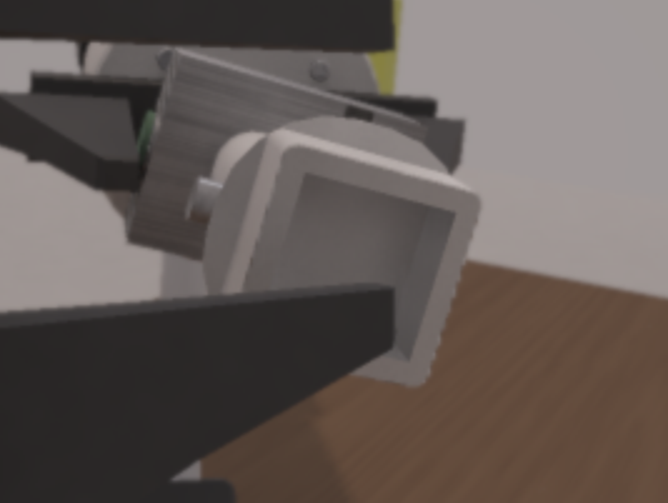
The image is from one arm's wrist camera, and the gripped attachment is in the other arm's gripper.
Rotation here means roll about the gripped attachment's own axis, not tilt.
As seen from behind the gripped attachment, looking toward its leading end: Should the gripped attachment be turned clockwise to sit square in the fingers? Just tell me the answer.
Yes
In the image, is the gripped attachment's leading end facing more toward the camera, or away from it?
Toward
